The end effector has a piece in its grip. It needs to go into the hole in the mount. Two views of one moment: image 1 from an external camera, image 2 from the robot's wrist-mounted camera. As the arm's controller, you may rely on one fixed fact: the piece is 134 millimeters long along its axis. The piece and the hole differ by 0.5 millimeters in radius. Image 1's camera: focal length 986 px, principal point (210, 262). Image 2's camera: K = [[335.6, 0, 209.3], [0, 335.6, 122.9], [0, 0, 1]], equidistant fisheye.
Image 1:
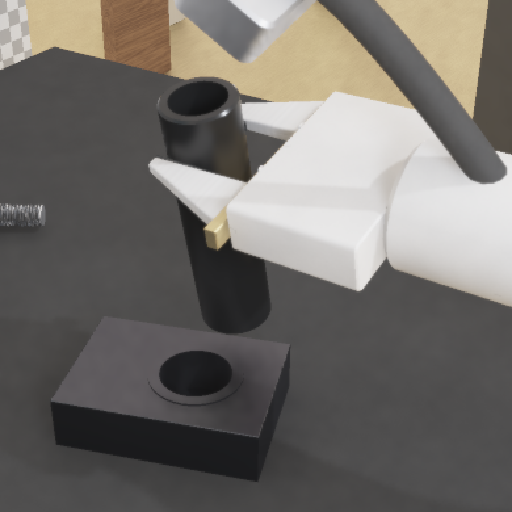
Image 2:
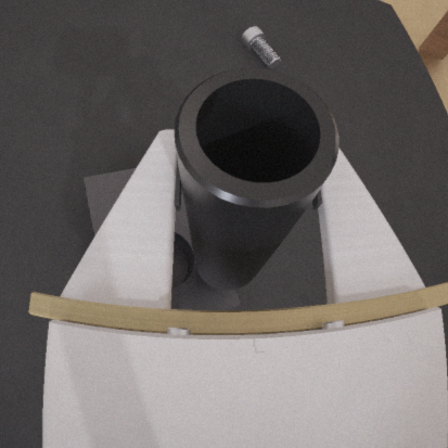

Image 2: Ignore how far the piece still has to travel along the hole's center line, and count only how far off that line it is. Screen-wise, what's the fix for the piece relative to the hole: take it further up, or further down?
Take it further up on the screen.

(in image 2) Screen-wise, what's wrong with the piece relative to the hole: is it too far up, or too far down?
It's too far down on the screen.

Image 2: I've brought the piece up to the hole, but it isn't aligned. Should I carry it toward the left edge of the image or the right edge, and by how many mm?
The left edge, 35.3 mm

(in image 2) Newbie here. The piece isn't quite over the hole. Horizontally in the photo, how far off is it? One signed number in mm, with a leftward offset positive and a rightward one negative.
-35.3 mm

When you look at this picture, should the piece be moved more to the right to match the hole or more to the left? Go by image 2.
left

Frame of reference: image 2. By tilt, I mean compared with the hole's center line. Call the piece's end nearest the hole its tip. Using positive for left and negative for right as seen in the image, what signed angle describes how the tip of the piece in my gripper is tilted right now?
-12°
